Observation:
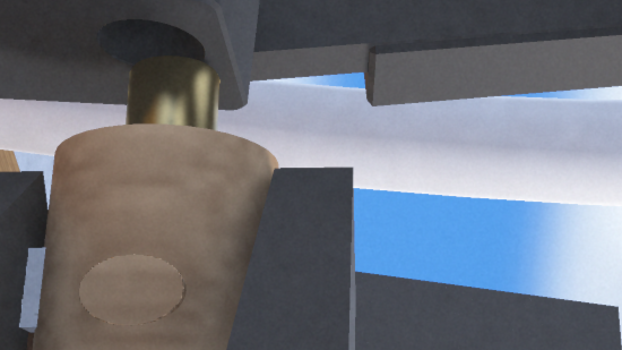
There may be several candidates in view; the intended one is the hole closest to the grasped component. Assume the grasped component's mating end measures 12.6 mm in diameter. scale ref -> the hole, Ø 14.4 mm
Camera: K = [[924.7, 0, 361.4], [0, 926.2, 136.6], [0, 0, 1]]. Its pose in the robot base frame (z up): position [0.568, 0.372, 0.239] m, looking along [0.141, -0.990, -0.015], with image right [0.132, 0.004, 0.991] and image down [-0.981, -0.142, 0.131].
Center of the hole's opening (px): [151, 46]
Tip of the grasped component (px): [175, 74]
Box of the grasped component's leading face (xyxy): [132, 55, 217, 90]
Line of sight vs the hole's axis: 63°
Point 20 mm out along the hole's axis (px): [128, 181]
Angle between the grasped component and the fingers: 51°
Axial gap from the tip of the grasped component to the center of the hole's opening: 1.7 mm
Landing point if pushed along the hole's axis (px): [176, 63]
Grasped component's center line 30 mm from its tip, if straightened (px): [143, 279]
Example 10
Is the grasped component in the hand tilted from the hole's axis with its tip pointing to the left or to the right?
Left
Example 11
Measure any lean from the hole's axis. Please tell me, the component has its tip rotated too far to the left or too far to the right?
Too far to the left.
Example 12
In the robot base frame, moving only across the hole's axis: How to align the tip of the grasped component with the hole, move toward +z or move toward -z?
-z
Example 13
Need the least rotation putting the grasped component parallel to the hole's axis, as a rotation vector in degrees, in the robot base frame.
[-1, -4, -2]
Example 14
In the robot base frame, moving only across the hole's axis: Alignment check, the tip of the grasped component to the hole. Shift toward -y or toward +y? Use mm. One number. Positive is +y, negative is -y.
4.6
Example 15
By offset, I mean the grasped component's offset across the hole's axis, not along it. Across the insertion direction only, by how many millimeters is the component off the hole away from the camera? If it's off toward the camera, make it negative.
+3.9 mm
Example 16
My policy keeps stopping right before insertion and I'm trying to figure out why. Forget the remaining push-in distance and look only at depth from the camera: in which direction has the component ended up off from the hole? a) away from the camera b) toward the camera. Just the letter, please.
a
